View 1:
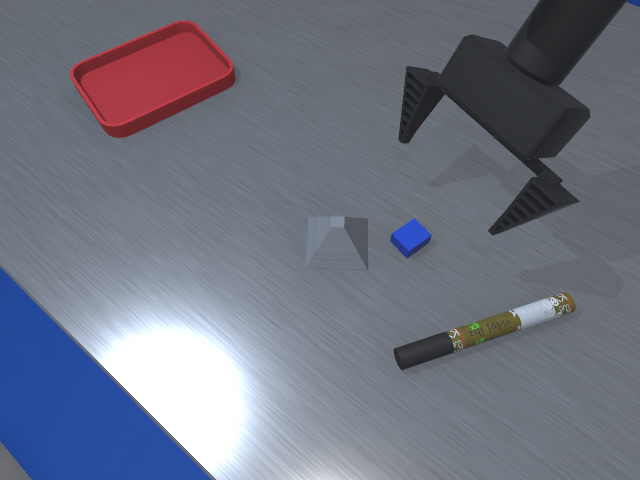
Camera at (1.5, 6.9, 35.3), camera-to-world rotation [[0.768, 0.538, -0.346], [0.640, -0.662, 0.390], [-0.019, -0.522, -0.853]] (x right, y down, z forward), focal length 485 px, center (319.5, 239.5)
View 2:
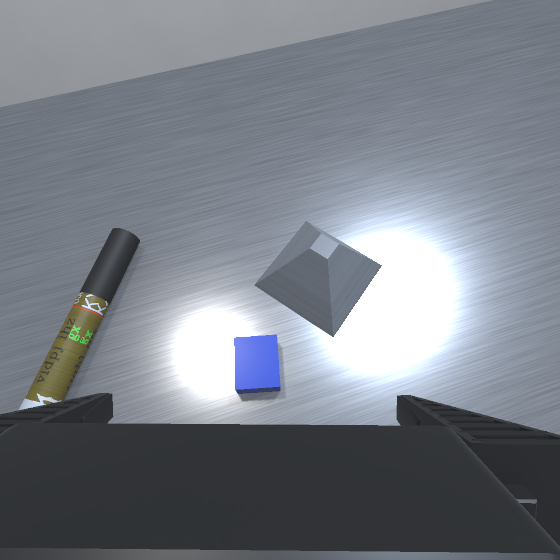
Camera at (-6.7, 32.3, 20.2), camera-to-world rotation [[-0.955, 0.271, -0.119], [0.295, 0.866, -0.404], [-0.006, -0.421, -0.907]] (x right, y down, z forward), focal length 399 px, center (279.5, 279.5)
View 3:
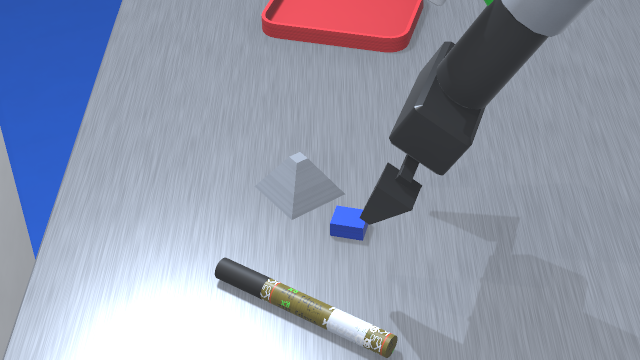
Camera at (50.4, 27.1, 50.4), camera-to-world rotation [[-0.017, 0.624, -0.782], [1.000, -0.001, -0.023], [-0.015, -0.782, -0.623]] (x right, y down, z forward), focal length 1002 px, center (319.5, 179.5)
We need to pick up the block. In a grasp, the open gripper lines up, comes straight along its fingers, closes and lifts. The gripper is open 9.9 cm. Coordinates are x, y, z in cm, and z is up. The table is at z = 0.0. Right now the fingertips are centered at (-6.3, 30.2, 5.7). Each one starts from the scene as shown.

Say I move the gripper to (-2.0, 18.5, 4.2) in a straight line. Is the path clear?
Yes.

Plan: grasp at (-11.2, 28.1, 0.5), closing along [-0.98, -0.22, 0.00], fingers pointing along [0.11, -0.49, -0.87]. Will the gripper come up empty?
Yes

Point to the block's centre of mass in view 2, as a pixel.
(257, 364)

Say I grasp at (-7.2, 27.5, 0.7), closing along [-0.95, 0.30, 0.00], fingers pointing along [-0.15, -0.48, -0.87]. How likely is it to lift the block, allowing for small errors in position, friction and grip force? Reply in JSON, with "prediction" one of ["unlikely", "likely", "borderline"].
{"prediction": "likely"}

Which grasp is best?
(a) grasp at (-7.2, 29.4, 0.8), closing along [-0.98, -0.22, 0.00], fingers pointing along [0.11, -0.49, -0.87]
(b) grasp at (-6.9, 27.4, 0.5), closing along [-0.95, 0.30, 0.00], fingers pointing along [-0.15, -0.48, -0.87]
(b)

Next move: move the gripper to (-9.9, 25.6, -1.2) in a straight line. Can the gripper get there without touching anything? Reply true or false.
false

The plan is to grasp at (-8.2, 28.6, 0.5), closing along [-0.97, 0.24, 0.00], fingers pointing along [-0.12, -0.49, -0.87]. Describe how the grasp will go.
It's held firmly, and lifts cleanly.

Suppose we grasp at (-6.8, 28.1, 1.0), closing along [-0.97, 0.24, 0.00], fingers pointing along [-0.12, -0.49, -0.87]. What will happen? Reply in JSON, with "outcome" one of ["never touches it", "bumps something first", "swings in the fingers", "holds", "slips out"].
{"outcome": "holds"}

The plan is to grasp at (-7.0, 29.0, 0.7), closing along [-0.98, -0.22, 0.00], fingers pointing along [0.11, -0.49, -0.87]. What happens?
It slips out as the fingers close.

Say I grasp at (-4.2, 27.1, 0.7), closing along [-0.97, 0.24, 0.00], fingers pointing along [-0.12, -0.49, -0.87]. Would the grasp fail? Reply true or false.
false

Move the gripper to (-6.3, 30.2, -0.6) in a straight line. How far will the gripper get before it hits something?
About 5.6 cm

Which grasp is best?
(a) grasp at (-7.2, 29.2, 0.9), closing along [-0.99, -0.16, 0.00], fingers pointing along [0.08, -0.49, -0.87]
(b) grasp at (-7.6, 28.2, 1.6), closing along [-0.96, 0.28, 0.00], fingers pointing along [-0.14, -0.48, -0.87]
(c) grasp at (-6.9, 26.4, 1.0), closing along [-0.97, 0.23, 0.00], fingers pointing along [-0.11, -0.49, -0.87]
(c)
